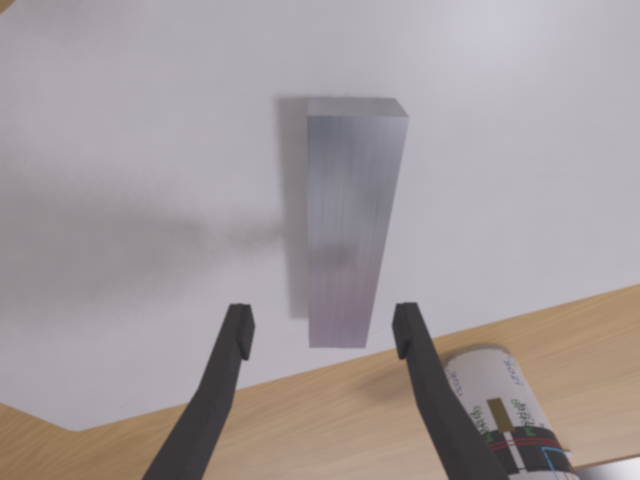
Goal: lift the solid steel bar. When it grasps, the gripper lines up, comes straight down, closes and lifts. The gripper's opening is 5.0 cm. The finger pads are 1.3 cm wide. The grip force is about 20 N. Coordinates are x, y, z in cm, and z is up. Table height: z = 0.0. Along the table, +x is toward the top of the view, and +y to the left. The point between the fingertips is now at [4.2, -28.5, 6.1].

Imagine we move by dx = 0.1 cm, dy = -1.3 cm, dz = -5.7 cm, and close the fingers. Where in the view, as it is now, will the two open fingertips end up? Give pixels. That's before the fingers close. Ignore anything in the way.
[298, 222] and [398, 221]

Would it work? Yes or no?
Yes

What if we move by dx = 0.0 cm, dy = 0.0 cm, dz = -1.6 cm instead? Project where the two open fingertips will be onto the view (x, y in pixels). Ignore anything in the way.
[260, 283] and [385, 282]

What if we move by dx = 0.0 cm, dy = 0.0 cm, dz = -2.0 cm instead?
[263, 275] and [385, 274]

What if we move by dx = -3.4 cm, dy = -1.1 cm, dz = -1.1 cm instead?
[290, 343] and [401, 342]
